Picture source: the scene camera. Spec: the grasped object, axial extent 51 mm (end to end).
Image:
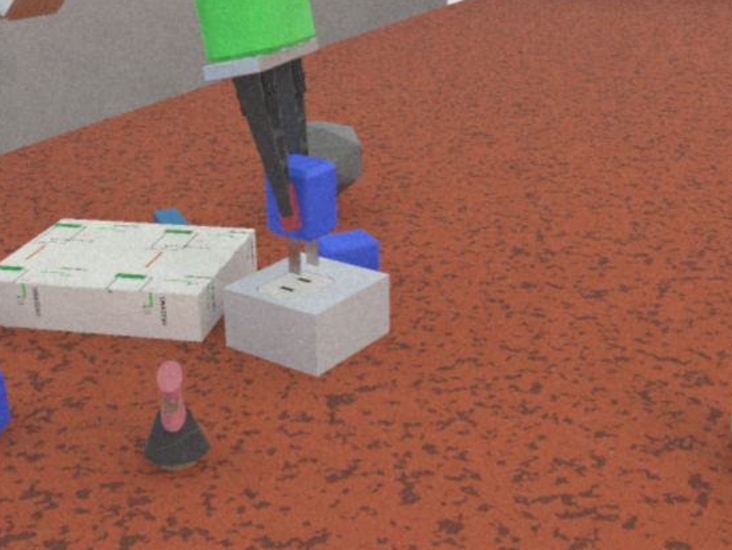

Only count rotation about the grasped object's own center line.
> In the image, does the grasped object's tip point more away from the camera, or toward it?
away
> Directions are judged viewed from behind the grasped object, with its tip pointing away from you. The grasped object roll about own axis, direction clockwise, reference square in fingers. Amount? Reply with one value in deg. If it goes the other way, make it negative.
27
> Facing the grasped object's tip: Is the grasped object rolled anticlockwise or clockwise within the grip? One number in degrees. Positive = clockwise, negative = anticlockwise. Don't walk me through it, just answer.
-27
